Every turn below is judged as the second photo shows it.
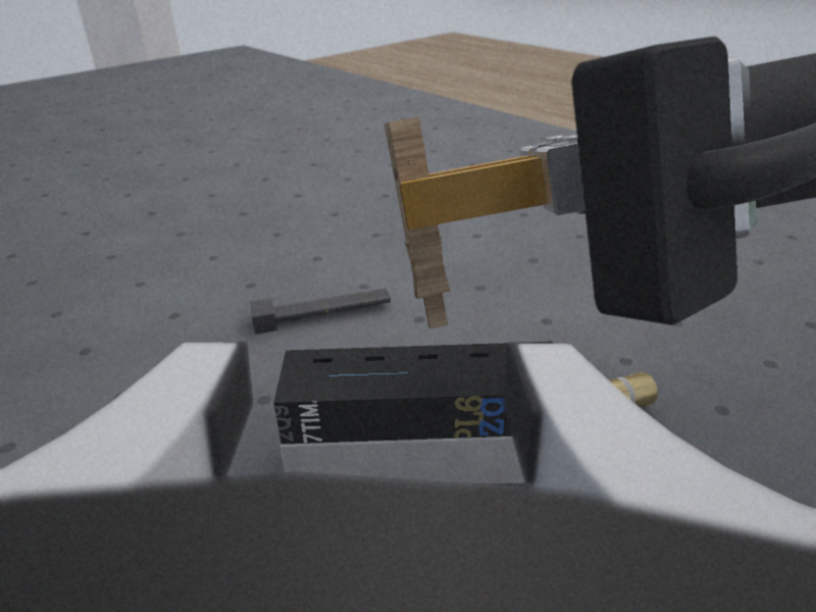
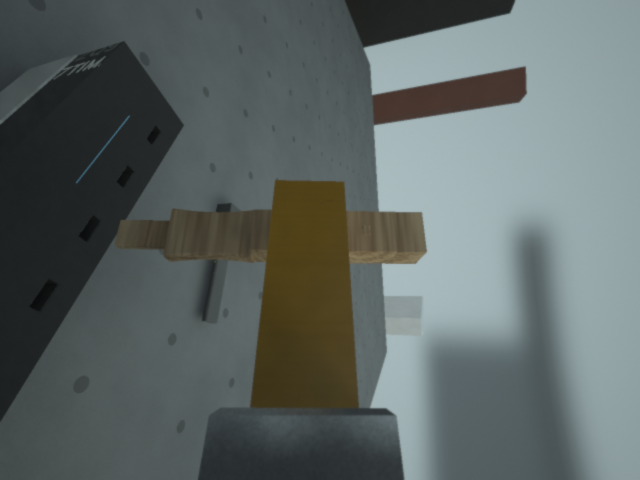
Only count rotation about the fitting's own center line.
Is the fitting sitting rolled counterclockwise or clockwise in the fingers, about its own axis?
Counterclockwise
